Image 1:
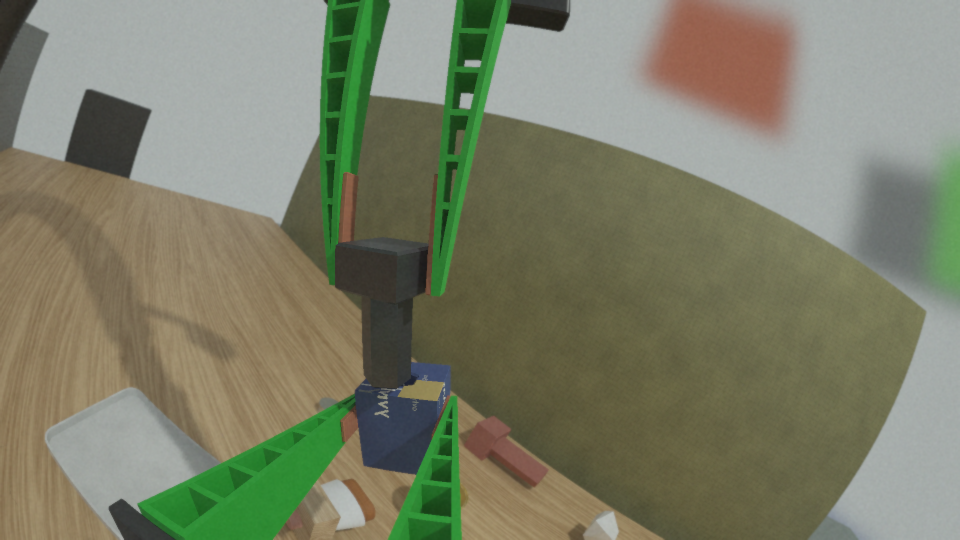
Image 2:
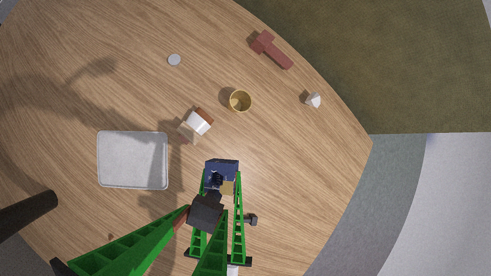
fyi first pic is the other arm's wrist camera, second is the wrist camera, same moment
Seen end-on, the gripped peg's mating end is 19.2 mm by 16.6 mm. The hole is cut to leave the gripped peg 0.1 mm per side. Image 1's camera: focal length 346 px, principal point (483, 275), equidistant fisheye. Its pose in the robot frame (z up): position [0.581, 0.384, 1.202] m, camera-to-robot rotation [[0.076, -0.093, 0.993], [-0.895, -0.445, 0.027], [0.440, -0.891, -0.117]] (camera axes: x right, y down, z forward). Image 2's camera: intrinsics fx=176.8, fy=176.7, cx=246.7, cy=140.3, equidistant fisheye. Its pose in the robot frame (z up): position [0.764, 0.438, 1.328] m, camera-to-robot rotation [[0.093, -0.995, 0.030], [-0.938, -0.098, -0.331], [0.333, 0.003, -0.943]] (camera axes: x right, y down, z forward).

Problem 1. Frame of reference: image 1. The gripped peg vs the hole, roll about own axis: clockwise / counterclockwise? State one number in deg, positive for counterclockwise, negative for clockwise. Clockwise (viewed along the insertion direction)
-18
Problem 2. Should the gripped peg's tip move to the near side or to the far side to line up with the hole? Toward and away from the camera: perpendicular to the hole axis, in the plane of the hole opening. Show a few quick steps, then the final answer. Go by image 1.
Image 1: tip at (387, 379), hole at (396, 377)
Image 2: tip at (214, 195), hole at (215, 179)
Let g be the gap along the axis, d the offset away from image 1's camera, and s the offset to the right in image 1
s ≈ -4.2 mm
In image 1 it looks -0.6 mm out along the axis: 0.91 g + 0.41 d + 0.01 s = -0.6
In image 2 it looks 13.4 mm across the axis (down is positive): -0.89 d + 0.45 s = 13.4
Solving: g = 7.1 mm, d = -17.2 mm
=> far side
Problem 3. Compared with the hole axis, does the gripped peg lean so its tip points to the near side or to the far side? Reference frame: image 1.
far side
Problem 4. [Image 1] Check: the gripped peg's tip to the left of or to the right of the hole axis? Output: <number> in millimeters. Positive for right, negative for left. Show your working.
Tip at (387, 379), hole at (396, 377)
Gap along the axis ≈ 7.2 mm
Pushed straight in, it lands at (388, 395)
Its miss has a component of 9.6 px left
Scale that way ≈ 2.31 px/mm
Offset = 9.6 / 2.31 = 4.2 mm
=> -4.2
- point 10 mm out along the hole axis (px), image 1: (396, 357)
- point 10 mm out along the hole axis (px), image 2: (213, 181)
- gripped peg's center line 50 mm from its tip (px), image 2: (203, 216)
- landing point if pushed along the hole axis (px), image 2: (215, 194)
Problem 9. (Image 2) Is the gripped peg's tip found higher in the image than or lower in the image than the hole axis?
lower
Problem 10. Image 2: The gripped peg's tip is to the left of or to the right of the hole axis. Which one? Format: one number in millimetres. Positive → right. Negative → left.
0.2
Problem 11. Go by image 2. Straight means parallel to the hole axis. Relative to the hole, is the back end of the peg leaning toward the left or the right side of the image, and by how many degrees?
Toward the right side, 3 degrees
